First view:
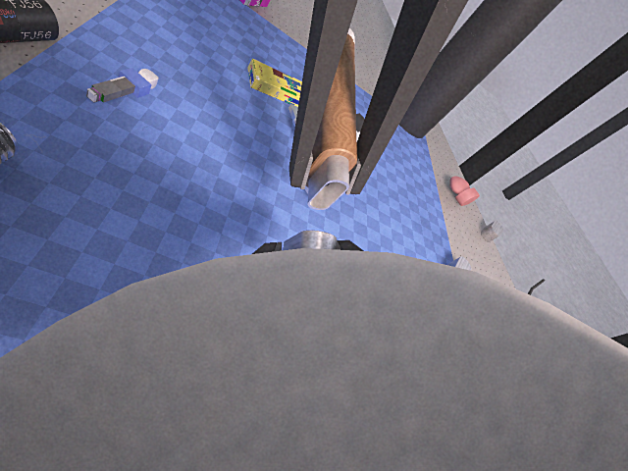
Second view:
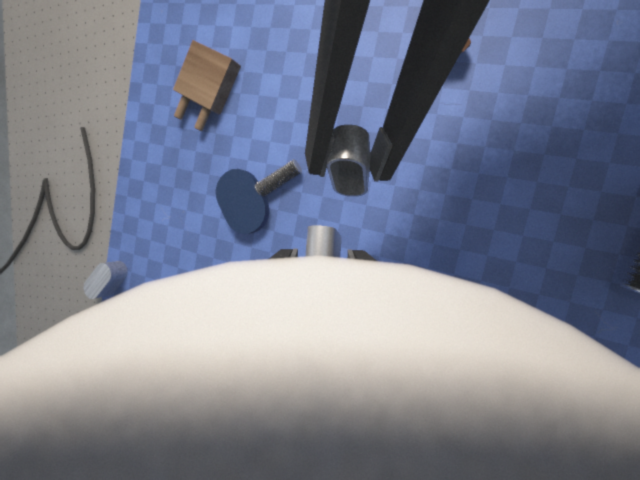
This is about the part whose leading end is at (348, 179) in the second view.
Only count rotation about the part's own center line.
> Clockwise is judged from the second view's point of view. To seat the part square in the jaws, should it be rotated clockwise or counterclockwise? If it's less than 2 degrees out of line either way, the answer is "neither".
Clockwise
